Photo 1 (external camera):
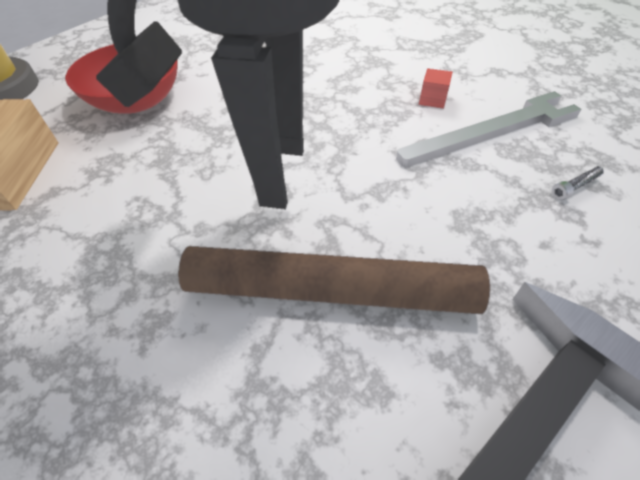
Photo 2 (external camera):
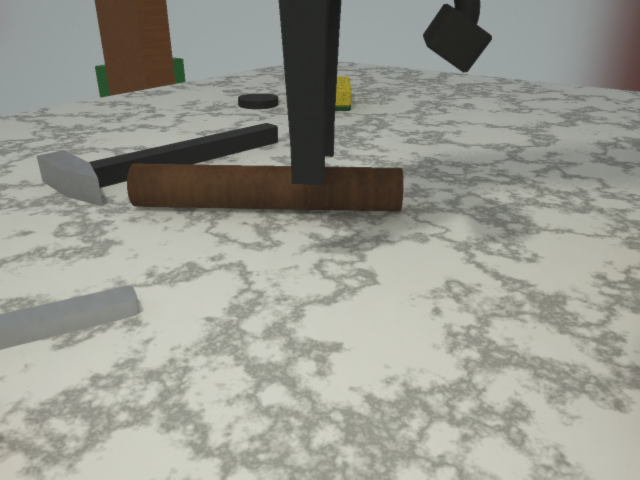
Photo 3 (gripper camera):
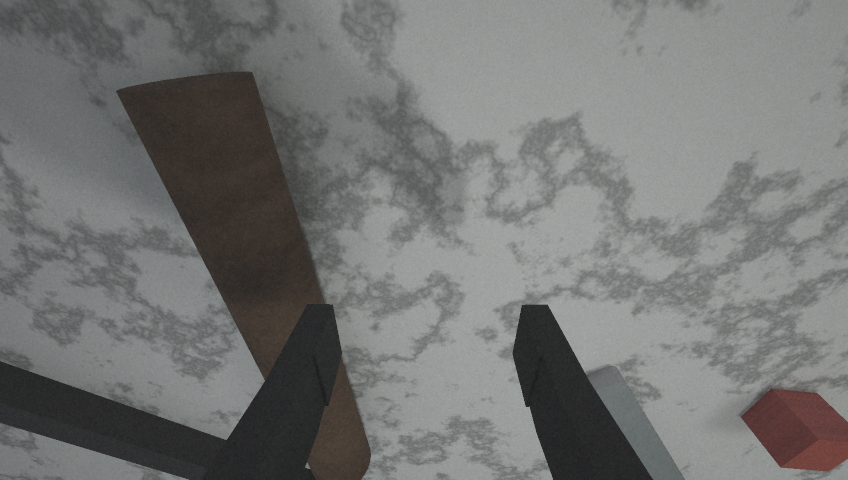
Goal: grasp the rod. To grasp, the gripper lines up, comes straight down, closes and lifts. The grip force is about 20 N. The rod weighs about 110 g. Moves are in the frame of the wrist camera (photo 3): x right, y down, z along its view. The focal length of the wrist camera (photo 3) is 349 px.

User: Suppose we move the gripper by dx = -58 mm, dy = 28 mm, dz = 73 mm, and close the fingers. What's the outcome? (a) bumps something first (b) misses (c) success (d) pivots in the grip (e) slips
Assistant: c

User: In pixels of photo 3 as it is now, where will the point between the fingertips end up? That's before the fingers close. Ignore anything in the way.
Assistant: [307, 347]
